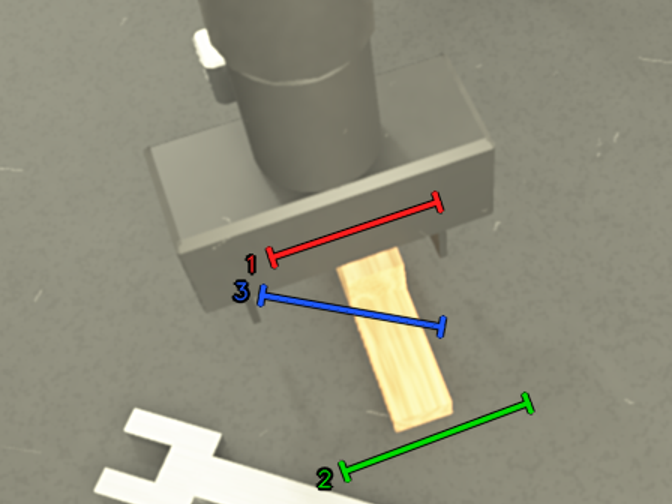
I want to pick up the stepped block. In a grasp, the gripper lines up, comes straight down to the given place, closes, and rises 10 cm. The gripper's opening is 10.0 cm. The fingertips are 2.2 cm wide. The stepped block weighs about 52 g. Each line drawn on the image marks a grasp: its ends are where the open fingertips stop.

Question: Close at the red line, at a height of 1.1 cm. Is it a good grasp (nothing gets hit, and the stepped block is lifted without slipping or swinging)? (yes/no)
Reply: yes
